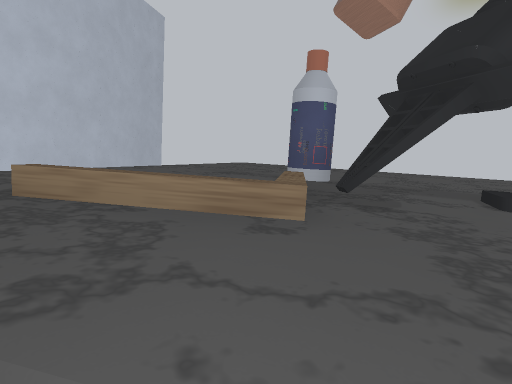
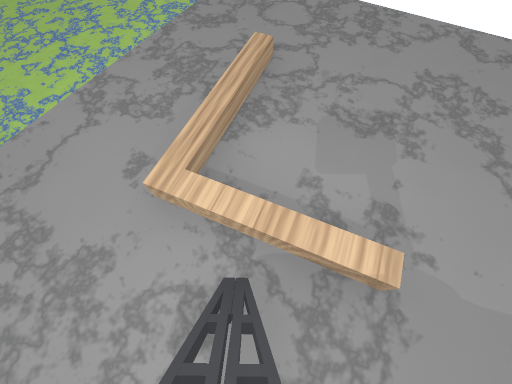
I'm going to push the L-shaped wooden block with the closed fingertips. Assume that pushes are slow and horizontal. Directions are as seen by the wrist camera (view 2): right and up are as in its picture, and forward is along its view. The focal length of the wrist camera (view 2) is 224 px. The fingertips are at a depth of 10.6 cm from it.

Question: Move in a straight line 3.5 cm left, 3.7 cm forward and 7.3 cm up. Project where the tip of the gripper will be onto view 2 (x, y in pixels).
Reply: [186, 143]

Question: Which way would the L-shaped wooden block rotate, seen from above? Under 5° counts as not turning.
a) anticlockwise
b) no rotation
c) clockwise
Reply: c

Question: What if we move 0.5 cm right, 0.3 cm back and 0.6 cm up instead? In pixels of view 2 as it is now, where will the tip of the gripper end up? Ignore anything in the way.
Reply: [245, 270]

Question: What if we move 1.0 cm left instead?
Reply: [214, 281]

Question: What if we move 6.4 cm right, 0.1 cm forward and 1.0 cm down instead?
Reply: [370, 302]

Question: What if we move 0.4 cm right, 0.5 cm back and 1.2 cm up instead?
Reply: [243, 260]

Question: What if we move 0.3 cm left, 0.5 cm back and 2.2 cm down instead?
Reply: [228, 335]

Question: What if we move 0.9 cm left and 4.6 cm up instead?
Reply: [218, 184]
